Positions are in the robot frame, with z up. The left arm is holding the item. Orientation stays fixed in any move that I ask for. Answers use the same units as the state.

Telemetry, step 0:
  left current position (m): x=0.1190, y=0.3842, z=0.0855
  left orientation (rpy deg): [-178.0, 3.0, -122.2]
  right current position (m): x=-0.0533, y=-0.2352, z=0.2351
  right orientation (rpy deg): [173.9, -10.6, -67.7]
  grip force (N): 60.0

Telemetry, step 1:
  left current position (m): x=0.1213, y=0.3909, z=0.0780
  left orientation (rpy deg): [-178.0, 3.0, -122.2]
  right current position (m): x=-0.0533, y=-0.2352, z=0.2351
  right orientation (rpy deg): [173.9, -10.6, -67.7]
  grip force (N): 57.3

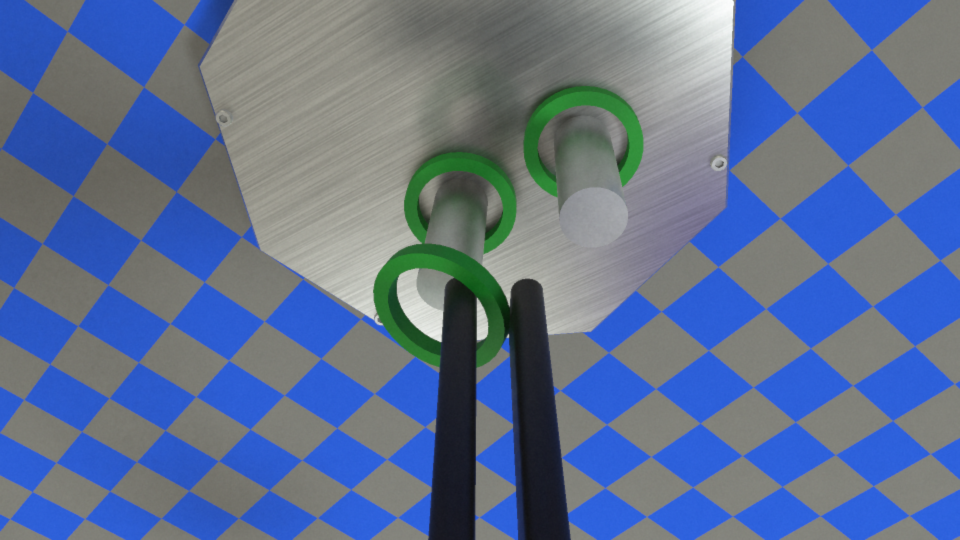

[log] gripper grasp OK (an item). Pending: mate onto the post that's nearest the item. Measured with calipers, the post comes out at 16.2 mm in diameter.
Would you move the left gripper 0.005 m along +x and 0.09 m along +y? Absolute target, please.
x=0.1263, y=0.4809, z=0.0780

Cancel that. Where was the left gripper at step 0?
x=0.1190, y=0.3842, z=0.0855

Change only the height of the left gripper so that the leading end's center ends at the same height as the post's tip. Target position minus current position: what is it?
x=0.0000, y=0.0000, z=-0.0121
